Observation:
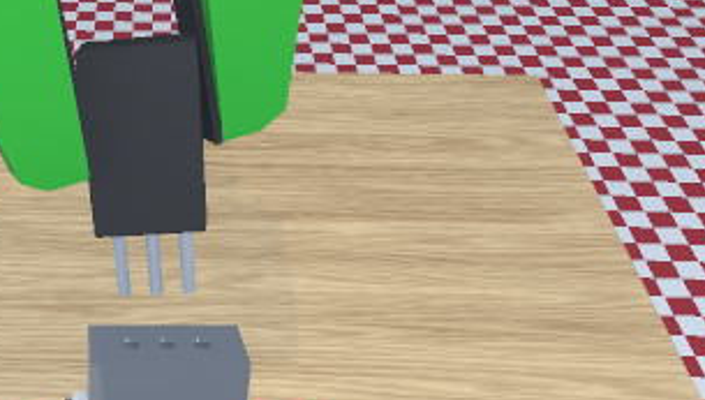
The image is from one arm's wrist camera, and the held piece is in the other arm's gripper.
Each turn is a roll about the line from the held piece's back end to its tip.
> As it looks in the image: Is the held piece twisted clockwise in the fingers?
yes
